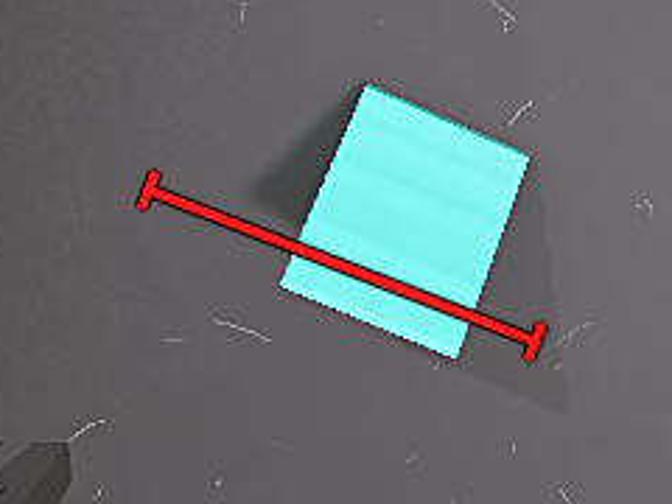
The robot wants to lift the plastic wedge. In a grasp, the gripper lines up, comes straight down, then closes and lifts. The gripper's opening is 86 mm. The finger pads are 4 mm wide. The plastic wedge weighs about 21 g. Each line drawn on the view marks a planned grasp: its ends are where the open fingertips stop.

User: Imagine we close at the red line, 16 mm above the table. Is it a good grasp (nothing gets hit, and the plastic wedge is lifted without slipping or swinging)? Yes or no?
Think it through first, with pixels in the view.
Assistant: Open fingertips: (148, 189) and (535, 341)
Way in: clear.
The fingers overlap it by 14 mm from their tips.
Width at the pads: 38 mm
Once gripped, the pads press on it head-on.
Weight: about 21 g
Center of mass: (401, 230), 10 mm horizontally from the middle of where it's gripped
The pads can hold that.
Answer: Yes
